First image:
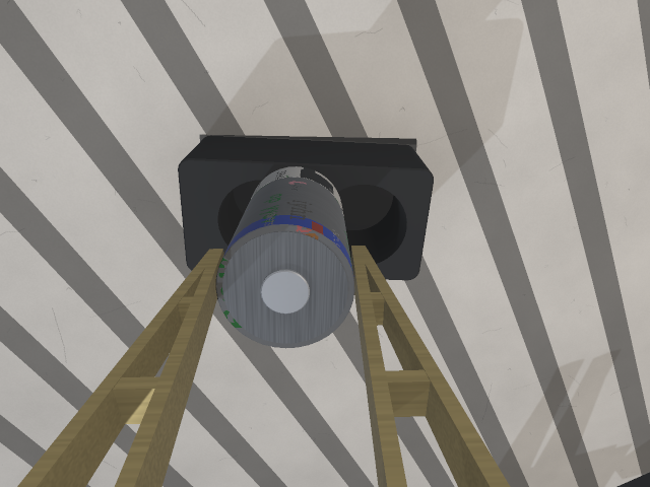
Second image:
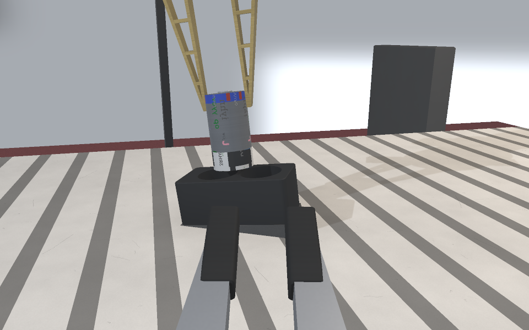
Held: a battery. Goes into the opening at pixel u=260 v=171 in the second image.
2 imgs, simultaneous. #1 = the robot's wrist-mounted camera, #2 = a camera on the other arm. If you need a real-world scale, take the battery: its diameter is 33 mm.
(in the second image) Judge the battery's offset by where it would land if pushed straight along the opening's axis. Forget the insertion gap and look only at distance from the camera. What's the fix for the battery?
Move it toward the camera.
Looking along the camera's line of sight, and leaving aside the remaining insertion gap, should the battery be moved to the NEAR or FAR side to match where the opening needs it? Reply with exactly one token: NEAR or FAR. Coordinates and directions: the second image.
NEAR
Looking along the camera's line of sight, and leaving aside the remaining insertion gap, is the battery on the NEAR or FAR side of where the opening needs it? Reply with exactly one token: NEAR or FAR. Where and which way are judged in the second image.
FAR
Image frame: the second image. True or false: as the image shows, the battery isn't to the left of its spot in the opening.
False
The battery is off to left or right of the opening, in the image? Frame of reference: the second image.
Left
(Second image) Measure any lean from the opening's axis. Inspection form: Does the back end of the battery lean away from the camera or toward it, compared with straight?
The back end leans 4° away from the camera.
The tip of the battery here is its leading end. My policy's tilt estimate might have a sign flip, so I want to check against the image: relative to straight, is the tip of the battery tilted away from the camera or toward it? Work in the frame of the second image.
The tip is tilted toward the camera.
